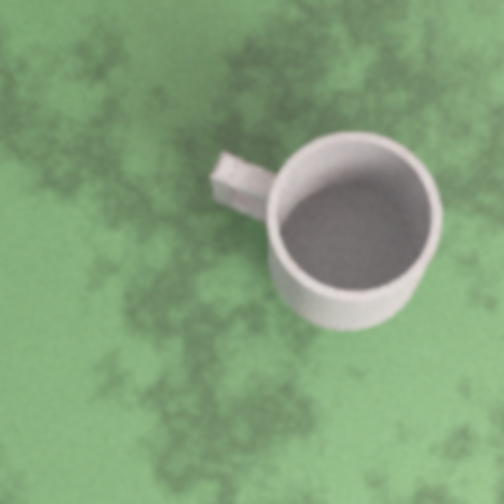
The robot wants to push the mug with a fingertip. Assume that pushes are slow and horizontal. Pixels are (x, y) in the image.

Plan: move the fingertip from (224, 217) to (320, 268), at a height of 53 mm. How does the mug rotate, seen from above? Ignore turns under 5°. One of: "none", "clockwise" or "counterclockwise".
counterclockwise
